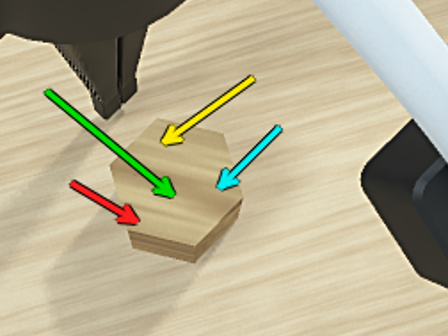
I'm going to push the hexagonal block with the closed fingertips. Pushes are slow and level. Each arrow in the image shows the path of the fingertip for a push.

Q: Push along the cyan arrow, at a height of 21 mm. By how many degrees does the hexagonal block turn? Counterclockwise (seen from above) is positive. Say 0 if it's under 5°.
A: -16
